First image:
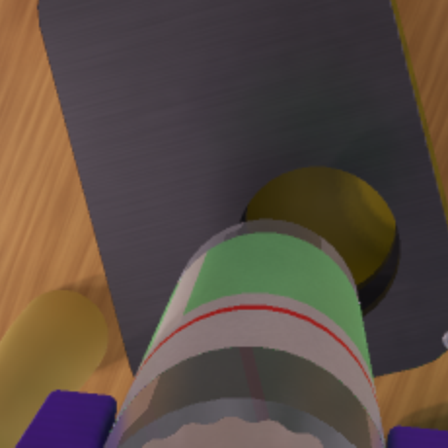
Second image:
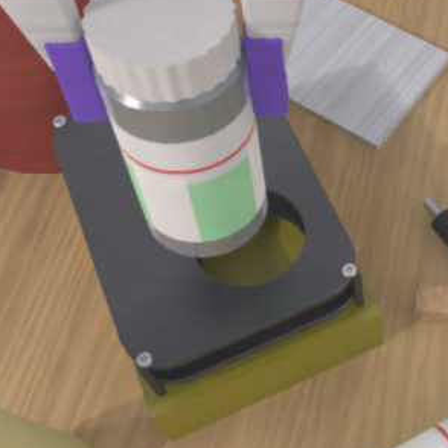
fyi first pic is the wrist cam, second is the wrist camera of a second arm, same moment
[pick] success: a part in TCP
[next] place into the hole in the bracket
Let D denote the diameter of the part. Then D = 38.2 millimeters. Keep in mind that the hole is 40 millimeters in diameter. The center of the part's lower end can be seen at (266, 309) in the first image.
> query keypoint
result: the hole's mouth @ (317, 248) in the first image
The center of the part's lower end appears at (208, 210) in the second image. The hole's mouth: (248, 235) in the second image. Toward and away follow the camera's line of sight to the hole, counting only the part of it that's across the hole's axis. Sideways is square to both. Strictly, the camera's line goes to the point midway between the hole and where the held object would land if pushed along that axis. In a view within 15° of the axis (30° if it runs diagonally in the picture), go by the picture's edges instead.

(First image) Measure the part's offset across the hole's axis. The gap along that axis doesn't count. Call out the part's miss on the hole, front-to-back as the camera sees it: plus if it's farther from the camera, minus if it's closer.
+4.3 mm
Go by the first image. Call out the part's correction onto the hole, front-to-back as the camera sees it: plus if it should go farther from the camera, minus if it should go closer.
-4.3 mm
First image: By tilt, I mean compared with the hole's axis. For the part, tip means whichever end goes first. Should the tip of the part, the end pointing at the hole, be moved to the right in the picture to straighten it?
Yes
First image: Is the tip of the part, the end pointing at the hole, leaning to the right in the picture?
No
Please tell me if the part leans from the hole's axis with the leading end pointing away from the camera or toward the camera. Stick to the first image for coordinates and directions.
away
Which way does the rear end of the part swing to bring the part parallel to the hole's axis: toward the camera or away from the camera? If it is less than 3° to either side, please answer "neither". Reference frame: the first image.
away
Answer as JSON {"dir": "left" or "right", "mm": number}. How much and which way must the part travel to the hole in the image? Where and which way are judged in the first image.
{"dir": "right", "mm": 8.8}
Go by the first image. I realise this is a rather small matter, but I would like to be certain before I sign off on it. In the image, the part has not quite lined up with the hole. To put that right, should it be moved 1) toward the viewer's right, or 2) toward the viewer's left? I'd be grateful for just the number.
1
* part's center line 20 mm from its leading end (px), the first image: (261, 356)
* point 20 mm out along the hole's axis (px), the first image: (313, 285)
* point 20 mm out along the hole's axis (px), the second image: (239, 206)
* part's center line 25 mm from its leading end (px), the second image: (196, 163)
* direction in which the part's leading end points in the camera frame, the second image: [-0.06, 0.57, 0.82]
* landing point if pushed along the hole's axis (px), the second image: (223, 247)
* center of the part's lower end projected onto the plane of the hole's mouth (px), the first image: (278, 258)
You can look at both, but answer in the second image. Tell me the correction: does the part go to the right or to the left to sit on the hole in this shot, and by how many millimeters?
To the right, 9.7 millimeters
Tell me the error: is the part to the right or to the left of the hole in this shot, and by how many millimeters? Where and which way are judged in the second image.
To the left, 9.7 millimeters
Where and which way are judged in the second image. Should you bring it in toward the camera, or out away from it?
Out away from it
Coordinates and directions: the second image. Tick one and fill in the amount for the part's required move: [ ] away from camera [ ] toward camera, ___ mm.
Away from camera, 0.9 mm
